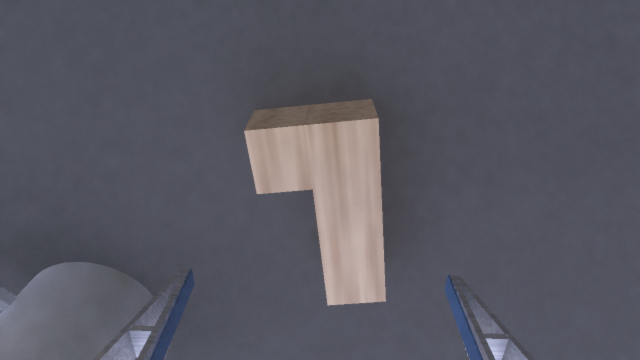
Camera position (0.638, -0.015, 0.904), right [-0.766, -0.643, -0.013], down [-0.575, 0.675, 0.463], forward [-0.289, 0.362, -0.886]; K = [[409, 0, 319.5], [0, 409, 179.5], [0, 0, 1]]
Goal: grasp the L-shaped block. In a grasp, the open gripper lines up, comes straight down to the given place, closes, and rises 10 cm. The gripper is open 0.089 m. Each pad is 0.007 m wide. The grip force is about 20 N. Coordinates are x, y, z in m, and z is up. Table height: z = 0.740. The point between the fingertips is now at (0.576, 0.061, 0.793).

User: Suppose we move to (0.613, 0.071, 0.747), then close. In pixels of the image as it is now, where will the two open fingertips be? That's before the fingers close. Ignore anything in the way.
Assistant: (141, 176) and (345, 181)

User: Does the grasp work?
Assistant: No.
